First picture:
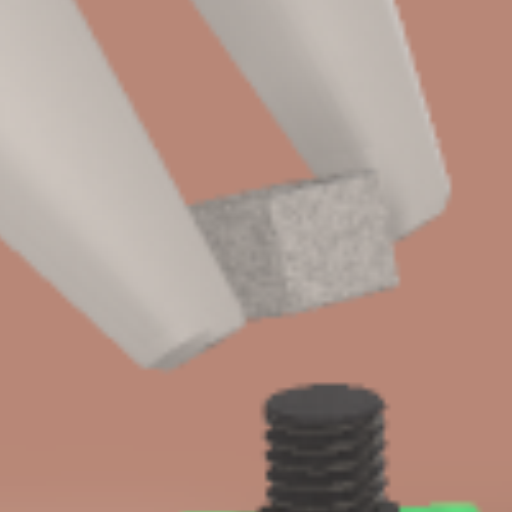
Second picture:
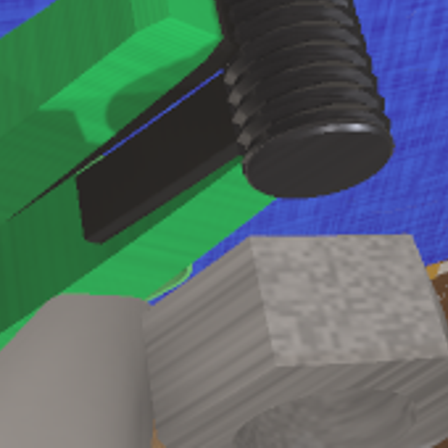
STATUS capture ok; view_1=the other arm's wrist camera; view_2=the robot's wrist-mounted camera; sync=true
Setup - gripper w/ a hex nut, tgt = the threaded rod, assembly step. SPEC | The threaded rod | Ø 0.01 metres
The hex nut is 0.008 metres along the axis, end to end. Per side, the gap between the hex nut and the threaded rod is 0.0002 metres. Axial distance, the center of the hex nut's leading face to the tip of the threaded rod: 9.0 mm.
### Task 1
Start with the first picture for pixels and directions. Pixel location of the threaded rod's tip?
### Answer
(324, 400)
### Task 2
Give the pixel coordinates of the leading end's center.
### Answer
(295, 300)
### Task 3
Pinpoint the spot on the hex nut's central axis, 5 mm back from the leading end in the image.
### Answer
(282, 236)
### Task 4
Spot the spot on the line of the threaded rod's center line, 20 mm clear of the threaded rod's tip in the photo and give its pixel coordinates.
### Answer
(315, 150)
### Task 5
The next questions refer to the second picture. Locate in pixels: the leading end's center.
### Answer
(296, 310)
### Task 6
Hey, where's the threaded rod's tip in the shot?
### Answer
(321, 166)
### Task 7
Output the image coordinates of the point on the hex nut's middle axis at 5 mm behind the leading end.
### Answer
(313, 380)
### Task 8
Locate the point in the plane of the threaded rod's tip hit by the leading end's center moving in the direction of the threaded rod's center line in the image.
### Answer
(266, 181)
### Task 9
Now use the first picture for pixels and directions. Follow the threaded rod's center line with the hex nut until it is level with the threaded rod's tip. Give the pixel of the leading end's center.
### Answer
(299, 412)
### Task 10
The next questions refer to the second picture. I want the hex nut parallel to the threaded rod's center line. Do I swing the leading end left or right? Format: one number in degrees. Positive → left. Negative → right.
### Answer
0
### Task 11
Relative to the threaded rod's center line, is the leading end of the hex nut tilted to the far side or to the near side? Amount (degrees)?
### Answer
12 deg to the far side
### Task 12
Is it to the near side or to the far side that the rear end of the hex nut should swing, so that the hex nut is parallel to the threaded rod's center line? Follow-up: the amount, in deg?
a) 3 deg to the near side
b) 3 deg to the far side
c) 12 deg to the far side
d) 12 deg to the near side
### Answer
c
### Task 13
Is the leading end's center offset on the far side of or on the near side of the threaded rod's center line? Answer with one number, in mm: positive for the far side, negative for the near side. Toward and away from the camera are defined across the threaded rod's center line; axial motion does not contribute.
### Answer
0.3
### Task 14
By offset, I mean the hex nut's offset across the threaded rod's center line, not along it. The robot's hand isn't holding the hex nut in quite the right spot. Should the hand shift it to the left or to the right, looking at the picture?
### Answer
It should shift it to the right.
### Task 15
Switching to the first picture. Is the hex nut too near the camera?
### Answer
Yes
